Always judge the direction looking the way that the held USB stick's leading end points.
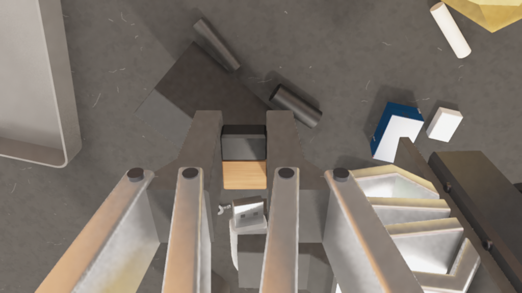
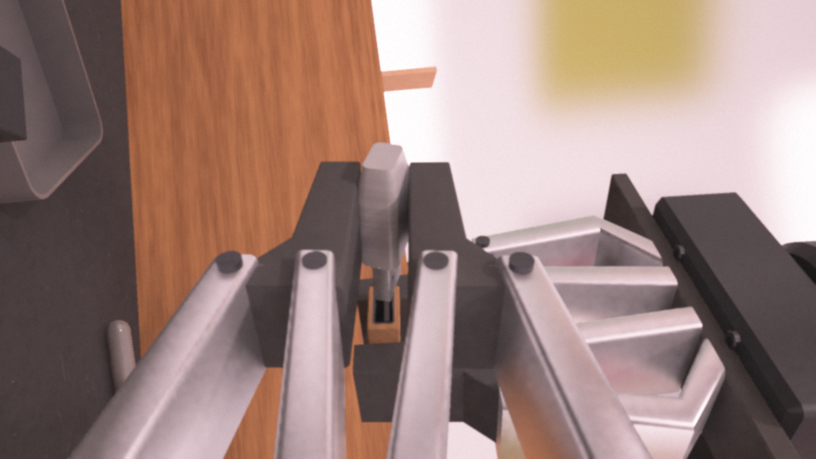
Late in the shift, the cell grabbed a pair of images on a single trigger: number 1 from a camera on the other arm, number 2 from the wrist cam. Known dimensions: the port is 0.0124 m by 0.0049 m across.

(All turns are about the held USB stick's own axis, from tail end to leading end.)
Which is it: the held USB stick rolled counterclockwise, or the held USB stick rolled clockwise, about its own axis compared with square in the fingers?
clockwise
